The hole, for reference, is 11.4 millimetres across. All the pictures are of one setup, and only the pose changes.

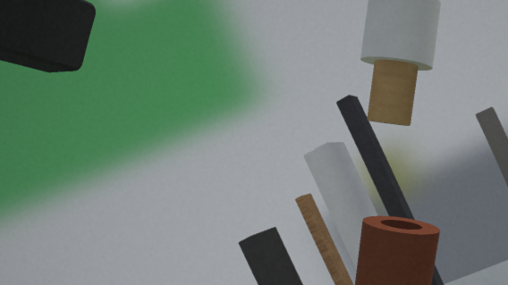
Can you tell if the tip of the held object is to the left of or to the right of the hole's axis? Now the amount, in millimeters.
6.6 mm left
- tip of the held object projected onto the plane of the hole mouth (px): (374, 229)

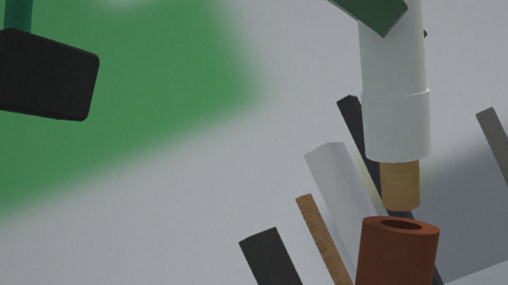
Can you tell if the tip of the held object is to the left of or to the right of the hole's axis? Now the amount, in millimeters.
0.8 mm left
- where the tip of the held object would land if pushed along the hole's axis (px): (399, 221)
